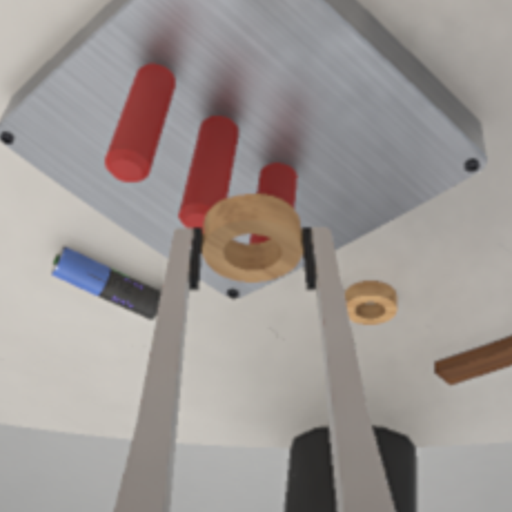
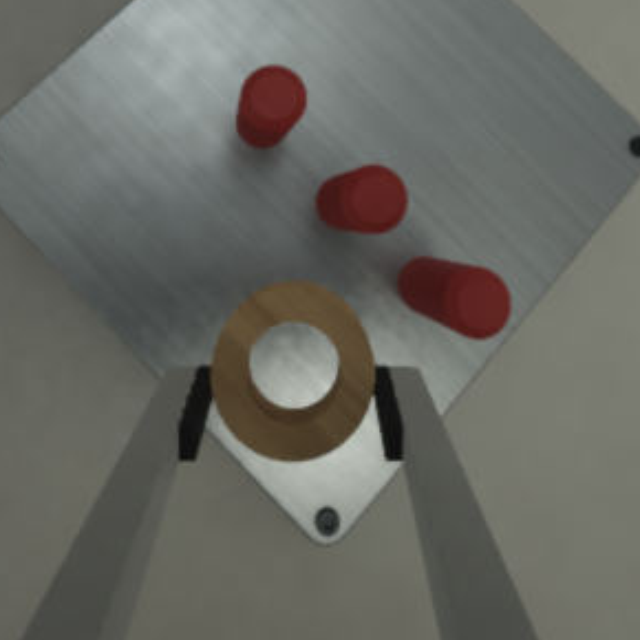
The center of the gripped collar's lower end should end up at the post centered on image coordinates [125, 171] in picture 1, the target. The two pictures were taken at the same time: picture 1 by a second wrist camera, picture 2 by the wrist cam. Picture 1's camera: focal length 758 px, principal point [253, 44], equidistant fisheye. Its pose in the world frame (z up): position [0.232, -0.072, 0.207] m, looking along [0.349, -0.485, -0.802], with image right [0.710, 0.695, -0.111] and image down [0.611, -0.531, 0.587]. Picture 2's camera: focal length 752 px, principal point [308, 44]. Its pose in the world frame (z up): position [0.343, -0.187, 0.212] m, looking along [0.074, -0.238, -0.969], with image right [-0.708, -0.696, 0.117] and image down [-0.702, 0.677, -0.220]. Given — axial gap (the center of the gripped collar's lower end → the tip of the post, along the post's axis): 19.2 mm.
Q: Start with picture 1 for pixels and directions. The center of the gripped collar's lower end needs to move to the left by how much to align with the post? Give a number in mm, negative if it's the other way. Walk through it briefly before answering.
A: Leading end at [252, 225], post at [125, 171]
Gap along the axis ≈ 19.2 mm
Pushed straight on, it lands at [260, 168]
Its miss has a component of 131.1 px to the right
Scale that way ≈ 3.84 px/mm
Offset = 131.1 / 3.84 = 34.1 mm
Answer: 34.1

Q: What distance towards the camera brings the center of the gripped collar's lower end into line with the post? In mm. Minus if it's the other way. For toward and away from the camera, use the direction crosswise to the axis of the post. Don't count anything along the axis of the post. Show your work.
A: Picture 1: leading end at [252, 225], post at [125, 171]
Picture 2: leading end at [294, 360], post at [481, 304]
Let g be the gap along the axis, d the offset away from picture 1's camera, and s the offset to the right in picture 1
s ≈ 34.1 mm
In picture 1 it looks 3.2 mm out along the axis: 0.75 g + 0.66 d - 0.07 s = 3.2
In picture 2 it looks 16.5 mm across the axis (down is positive): -1.0 d + 0.1 s = 16.5
Solving: g = 19.0 mm, d = -13.1 mm
Answer: -13.1

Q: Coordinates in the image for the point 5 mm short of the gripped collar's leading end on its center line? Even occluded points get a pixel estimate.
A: [252, 242]

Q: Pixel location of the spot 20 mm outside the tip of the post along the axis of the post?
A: [107, 228]

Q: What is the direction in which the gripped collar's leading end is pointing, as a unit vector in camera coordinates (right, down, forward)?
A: [-0.01, -0.58, 0.82]

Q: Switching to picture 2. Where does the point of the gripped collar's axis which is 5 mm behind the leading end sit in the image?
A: [293, 367]

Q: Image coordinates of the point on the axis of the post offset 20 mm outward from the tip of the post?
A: [524, 318]

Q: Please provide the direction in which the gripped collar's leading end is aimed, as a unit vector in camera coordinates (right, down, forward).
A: [0.00, 0.20, 0.98]

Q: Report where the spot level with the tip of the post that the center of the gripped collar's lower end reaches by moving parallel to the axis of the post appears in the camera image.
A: [283, 339]
